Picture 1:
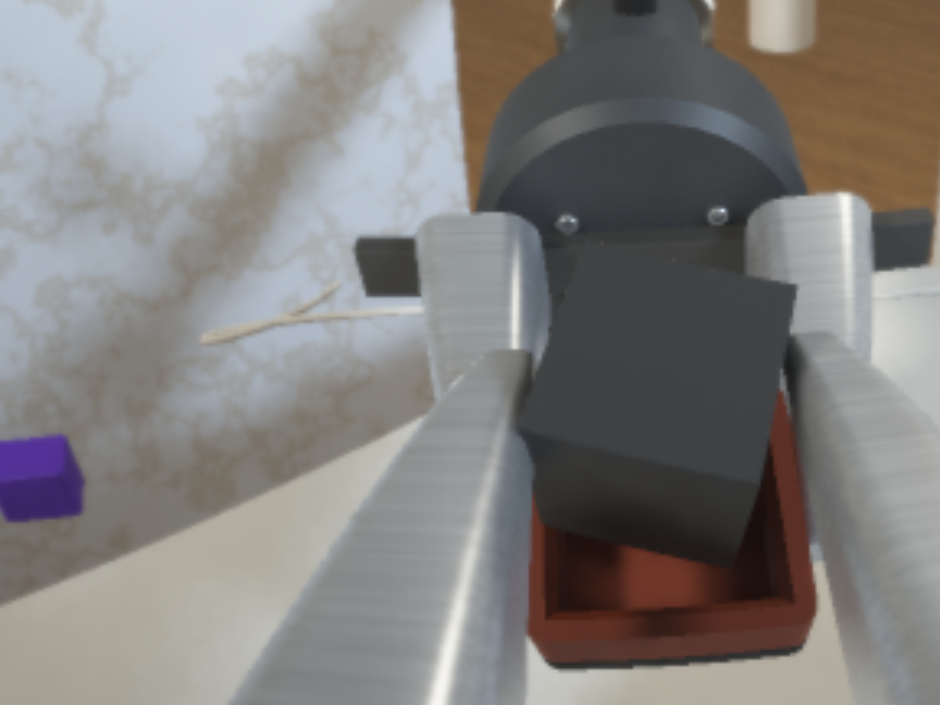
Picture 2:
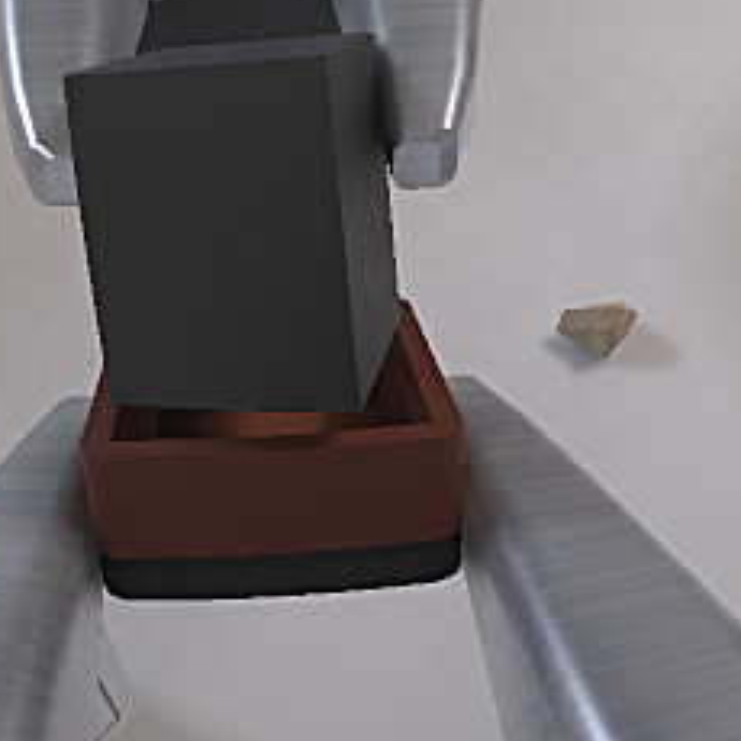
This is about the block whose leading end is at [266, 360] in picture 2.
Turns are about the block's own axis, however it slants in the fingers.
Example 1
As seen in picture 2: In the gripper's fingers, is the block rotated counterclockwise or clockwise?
clockwise
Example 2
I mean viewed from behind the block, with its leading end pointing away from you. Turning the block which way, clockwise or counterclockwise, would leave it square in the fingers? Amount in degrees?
counterclockwise, 17°
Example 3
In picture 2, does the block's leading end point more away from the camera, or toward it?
away
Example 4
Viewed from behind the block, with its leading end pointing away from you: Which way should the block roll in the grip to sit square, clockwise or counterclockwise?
counterclockwise
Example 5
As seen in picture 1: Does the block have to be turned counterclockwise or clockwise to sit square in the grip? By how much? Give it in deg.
counterclockwise, 17°
